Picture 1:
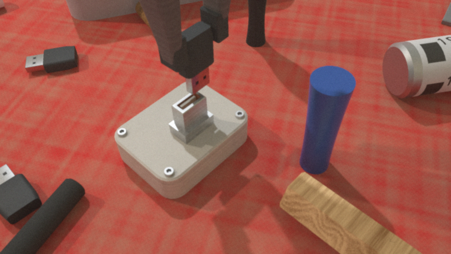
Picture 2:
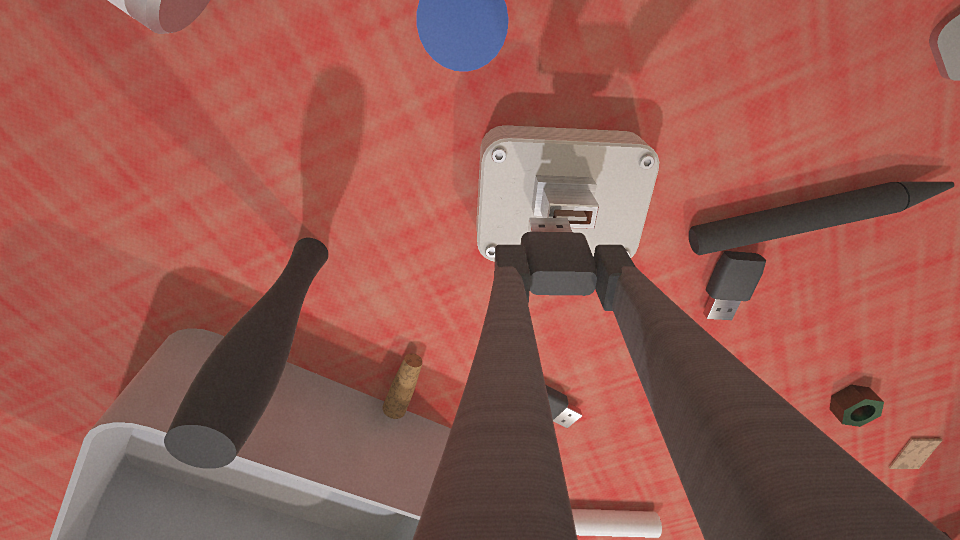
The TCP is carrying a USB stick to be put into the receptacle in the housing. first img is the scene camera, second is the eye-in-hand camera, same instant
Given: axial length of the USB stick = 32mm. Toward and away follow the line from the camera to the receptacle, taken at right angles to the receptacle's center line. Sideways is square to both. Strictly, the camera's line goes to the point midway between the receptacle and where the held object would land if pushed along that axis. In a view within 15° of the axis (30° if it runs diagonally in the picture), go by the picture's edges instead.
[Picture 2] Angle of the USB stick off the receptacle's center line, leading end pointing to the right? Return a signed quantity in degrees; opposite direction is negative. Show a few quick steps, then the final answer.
Leading end at [547, 224]
30 mm back along its center line: [561, 278]
If it were straight, that would be at [565, 277]
The difference has a component of 4.3 px to the left
At about 3.98 px/mm, that's 4.3 / 3.98 = 1.1 mm
Its back end leans asin(1.1 / 30) = 2° that way, so its leading end points to the right
So: 2
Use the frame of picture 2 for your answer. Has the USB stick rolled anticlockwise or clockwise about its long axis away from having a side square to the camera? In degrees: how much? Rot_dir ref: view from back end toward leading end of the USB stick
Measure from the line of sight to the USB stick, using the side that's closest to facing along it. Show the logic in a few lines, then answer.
Across its leading end, its midline runs from [528, 223] to [567, 224]
Square to the camera, that would run from [528, 229] to [566, 219]
So it's rolled about 18° clockwise
So: Clockwise, 18°
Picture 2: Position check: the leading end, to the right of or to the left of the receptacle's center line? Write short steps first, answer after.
Leading end at [547, 224], receptacle at [572, 217]
Gap along the axis ≈ 2.8 mm
Pushed straight in, it lands at [546, 220]
Its miss has a component of 25.4 px to the left
Scale that way ≈ 3.24 px/mm
Offset = 25.4 / 3.24 = 7.8 mm
So: Left
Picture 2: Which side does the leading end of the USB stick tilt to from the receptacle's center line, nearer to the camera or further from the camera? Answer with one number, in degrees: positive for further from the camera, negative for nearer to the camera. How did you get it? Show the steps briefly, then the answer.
If it were straight, the USB stick would be seen about 28° from end-on
It's seen about 29° from end-on
Its back end leans 29 - 28 = 1° further from the camera, so its leading end points nearer to the camera
So: -1
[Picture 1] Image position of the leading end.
[198, 87]
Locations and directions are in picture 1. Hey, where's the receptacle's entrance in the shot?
[188, 101]
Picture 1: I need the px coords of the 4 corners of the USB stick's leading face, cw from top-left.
[186, 91], [203, 79], [210, 82], [193, 95]
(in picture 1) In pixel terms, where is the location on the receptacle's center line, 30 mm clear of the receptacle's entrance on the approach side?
[182, 51]
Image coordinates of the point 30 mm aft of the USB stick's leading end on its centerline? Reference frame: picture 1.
[193, 35]
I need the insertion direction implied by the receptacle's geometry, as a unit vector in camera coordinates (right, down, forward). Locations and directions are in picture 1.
[0.03, 0.66, 0.75]
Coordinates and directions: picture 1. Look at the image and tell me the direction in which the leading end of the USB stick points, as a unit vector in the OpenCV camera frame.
[0.02, 0.69, 0.72]
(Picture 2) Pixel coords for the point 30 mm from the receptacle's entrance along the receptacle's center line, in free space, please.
[595, 267]
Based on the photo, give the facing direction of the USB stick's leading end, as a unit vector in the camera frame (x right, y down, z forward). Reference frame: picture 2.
[0.00, -0.54, 0.84]
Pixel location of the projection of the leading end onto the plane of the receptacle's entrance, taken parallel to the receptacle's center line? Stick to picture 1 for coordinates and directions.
[198, 91]
